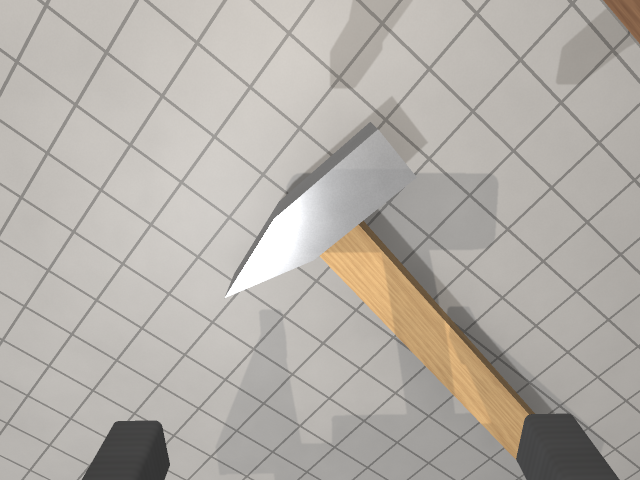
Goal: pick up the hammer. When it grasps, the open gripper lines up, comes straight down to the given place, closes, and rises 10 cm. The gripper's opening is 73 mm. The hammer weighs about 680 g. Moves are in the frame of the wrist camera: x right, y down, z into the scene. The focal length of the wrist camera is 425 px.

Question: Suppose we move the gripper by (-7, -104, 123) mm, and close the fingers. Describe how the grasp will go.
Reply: A finger catches its edge, and pushes it aside.

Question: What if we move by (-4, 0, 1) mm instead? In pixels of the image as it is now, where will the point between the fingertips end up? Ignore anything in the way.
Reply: (321, 439)
